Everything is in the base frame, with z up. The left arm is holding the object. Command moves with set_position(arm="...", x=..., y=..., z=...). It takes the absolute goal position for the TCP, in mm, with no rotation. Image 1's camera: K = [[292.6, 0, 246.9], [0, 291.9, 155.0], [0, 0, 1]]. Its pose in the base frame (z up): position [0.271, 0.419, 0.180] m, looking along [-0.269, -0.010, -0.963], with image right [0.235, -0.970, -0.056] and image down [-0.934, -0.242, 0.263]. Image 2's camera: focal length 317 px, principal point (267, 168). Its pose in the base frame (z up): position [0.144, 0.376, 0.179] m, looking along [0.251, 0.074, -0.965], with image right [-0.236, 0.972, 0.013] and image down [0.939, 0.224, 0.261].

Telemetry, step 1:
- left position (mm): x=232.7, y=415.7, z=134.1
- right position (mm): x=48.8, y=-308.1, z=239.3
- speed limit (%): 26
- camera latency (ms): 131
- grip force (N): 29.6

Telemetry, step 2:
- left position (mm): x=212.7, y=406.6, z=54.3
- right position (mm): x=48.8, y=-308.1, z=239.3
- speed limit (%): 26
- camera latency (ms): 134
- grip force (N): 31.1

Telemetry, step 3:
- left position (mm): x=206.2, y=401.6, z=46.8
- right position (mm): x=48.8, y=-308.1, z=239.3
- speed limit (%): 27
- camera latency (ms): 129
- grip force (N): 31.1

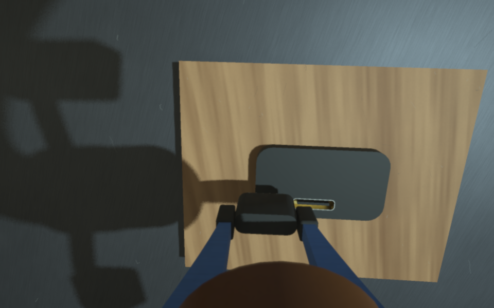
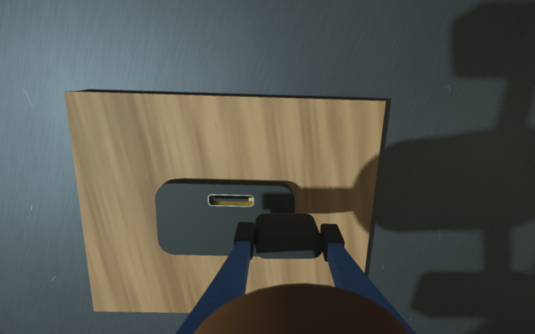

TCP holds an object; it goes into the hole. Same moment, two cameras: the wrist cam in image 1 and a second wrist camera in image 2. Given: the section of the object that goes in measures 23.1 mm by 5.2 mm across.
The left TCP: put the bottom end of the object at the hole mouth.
set_position(arm="left", x=206.1, y=372.9, z=39.7)
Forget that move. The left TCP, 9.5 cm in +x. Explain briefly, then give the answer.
Now at x=206.2, y=401.6, z=46.8
Move by x=95.0, y=0.0, z=0.0
x: 206.2 + 95.0 = 301.2
y: 401.6 + 0.0 = 401.6
z: 46.8 + 0.0 = 46.8
Final answer: set_position(arm="left", x=301.2, y=401.6, z=46.8)
